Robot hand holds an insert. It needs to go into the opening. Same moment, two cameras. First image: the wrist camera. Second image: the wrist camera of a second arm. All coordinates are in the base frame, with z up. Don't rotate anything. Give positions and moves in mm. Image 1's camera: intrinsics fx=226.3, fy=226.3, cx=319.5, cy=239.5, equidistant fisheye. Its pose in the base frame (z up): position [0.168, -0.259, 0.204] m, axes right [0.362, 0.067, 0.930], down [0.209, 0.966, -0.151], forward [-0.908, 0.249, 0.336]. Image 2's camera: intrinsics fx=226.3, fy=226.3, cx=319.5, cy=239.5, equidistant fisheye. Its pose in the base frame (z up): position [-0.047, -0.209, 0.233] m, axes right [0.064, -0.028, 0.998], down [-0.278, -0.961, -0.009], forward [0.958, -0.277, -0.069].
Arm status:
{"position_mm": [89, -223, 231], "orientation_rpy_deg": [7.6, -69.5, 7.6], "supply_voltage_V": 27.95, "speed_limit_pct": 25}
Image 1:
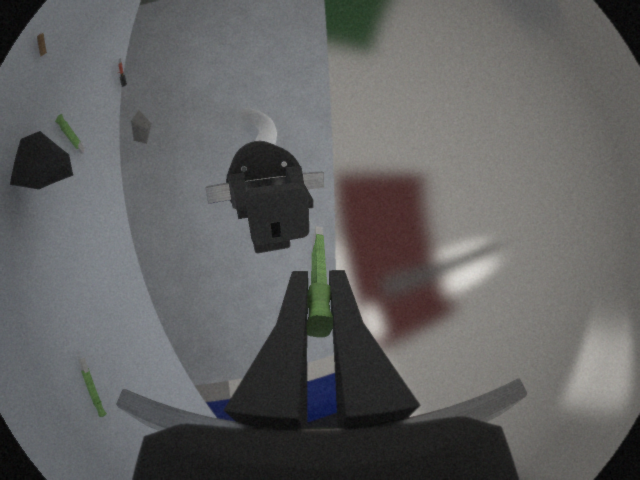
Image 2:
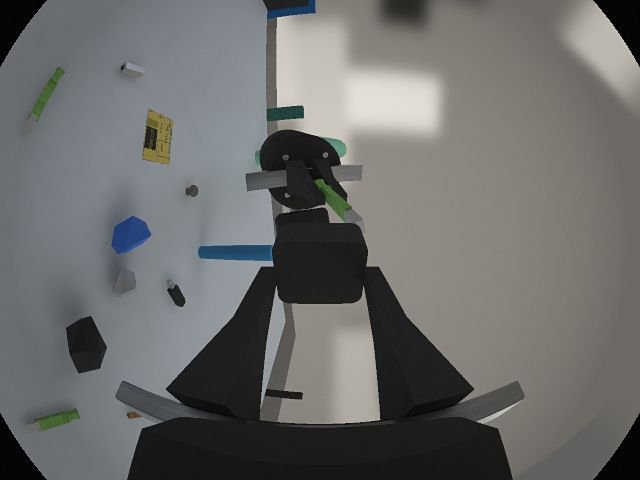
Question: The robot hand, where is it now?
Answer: [89, -223, 231]
